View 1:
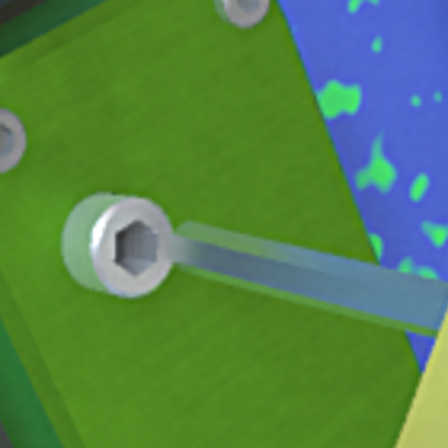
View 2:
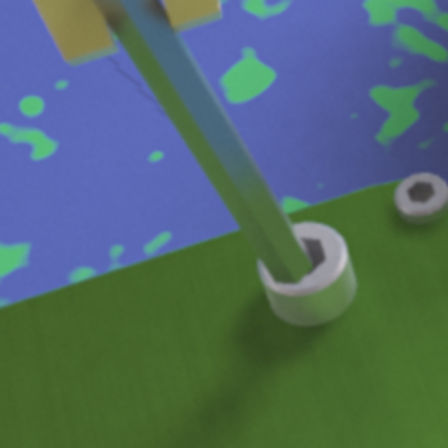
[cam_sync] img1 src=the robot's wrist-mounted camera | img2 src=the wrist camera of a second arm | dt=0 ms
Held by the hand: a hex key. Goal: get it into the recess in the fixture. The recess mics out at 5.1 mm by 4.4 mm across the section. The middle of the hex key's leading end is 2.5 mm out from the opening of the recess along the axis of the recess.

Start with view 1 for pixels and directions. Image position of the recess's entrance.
(136, 248)

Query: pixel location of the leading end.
(183, 245)

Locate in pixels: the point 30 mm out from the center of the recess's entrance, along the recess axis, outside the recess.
(360, 286)

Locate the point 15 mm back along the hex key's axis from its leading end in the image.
(306, 277)

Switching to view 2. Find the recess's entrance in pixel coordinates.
(301, 256)

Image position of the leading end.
(292, 267)

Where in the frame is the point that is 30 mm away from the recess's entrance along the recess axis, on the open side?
(226, 29)

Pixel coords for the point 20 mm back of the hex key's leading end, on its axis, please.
(217, 146)

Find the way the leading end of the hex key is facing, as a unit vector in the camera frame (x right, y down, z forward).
[0.24, 0.41, 0.88]

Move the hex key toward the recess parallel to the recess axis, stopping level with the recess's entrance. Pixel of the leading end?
(297, 283)

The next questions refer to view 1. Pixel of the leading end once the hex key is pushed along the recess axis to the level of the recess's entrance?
(167, 243)

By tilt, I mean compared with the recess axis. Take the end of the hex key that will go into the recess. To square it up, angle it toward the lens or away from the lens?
Away from the lens

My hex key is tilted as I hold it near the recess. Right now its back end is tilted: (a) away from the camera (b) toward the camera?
a

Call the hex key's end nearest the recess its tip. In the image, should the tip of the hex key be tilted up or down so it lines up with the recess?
down

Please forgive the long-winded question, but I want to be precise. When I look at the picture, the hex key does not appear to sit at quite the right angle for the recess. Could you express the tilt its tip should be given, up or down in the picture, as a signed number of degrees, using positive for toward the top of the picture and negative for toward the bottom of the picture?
-3°

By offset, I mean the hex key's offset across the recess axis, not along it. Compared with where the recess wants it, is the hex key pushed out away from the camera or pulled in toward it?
Pushed out

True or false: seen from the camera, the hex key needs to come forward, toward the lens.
True

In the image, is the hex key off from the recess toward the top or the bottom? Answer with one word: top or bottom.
top

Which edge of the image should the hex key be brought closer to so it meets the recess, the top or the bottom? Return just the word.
bottom
